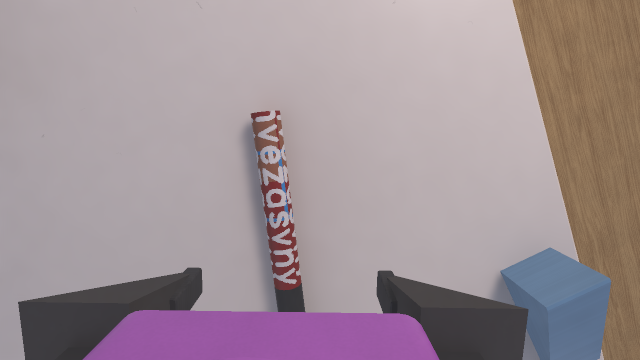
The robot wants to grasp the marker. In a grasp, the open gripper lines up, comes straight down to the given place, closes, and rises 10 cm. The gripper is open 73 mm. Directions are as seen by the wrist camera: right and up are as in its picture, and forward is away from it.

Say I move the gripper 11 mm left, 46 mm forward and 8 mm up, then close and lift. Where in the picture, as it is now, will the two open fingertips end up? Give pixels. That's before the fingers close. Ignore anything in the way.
(210, 240) and (342, 243)

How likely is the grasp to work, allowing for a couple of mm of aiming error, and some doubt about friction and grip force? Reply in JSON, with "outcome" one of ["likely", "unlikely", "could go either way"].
{"outcome": "unlikely"}

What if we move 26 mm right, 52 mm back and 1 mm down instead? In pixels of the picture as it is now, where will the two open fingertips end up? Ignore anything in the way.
(232, 340) and (505, 343)

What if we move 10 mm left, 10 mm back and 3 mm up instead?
(169, 280) and (356, 282)

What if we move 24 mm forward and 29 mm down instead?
(219, 324) and (368, 326)

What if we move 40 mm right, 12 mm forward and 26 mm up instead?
(300, 215) and (460, 218)
